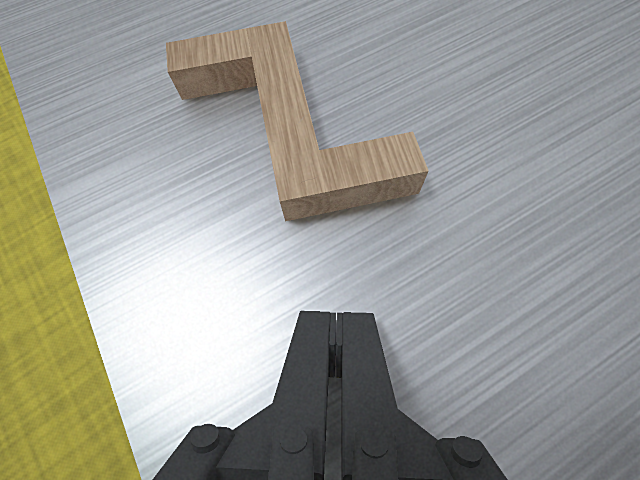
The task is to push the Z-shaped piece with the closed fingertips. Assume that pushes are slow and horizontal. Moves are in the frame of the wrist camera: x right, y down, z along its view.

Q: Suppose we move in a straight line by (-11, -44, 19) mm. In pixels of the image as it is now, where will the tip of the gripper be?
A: (300, 185)

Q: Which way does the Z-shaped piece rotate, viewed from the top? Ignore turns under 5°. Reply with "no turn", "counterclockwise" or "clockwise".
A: no turn
